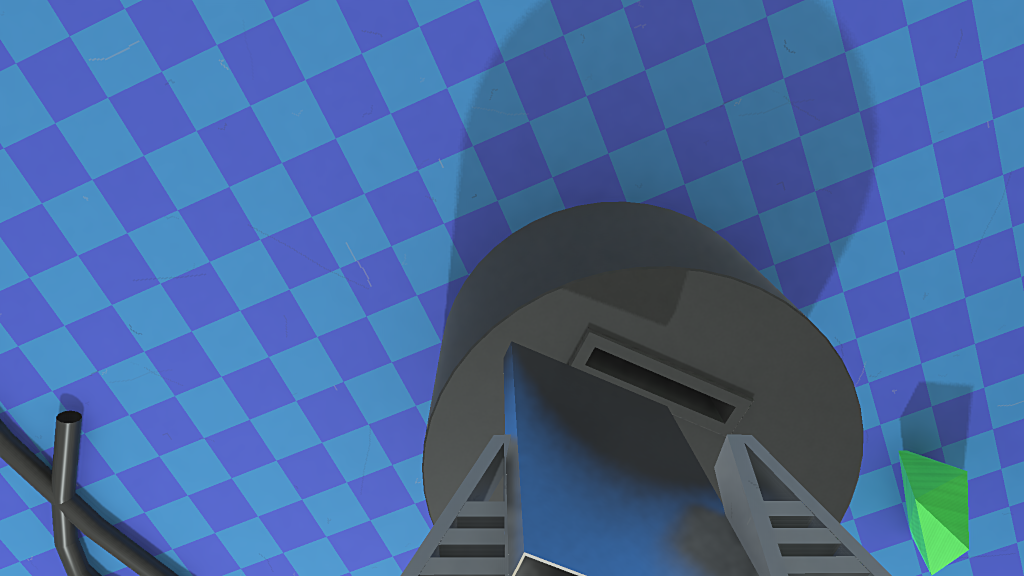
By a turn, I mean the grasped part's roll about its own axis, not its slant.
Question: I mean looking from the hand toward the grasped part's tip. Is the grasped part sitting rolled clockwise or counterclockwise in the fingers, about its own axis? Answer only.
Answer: clockwise
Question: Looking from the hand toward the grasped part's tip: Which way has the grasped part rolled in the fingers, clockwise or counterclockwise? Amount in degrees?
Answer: clockwise, 23°
